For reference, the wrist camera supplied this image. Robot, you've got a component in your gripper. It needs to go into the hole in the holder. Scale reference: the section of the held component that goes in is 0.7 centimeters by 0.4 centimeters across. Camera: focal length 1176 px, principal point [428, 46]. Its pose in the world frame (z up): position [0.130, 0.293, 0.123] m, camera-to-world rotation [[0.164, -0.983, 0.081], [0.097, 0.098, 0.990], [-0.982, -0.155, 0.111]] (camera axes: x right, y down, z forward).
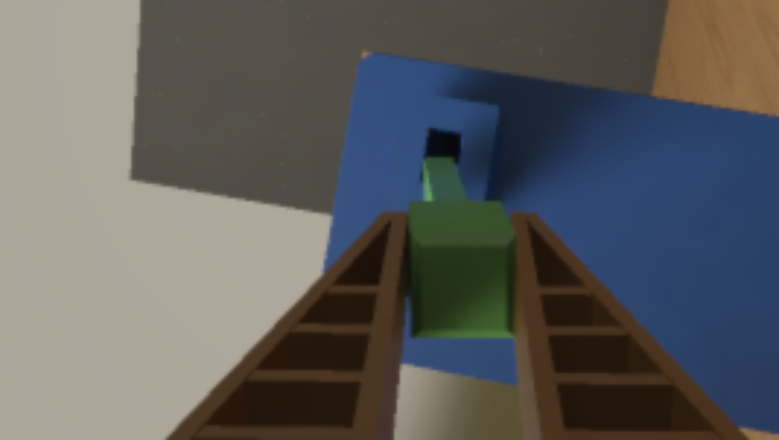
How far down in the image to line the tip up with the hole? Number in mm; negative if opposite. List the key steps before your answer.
Tip at [438, 182], hole at [441, 156]
Gap along the axis ≈ 4.2 mm
Pushed straight in, it lands at [440, 181]
Its miss has a component of 25.0 px down in the image
Scale that way ≈ 6.86 px/mm
Offset = 25.0 / 6.86 = 3.6 mm
Answer: -3.6

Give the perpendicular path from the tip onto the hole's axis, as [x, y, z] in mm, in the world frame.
[3.6, 0.0, 0.5]

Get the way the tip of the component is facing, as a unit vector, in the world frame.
[0.12, 0.98, 0.15]

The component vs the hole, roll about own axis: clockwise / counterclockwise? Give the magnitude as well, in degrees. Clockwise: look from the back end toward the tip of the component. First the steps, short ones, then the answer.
Across its tip, its midline runs from [424, 182] to [452, 182]
Matched to the hole, that would run from [424, 180] to [452, 184]
So it's rolled about 9° counterclockwise
Answer: 9 degrees counterclockwise

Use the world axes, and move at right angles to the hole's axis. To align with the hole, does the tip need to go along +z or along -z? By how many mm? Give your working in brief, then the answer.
Move right ≈ 0.1 mm, along [0.16, 0.00, -0.99]
Move down in the image ≈ -3.6 mm, along [-0.99, 0.00, -0.16]
z: 0.1 × -0.99 + -3.6 × -0.16 = 0.5 mm
Answer: 0.5 mm +z

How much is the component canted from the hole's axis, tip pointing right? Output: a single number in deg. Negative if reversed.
-7

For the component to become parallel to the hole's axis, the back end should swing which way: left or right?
Left

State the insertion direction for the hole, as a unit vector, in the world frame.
[0.00, 1.00, 0.00]

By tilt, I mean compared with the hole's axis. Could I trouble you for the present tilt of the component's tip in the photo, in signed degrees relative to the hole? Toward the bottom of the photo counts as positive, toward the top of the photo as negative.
-8°

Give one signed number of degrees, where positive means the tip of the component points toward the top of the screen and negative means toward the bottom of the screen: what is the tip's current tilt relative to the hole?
8
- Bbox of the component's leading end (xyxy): [424, 157, 452, 206]
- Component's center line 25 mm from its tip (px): [446, 215]
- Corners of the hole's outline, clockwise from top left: [429, 127], [462, 133], [453, 186], [420, 180]
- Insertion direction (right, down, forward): [0.10, 0.10, 0.99]
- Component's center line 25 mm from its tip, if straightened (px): [420, 185]
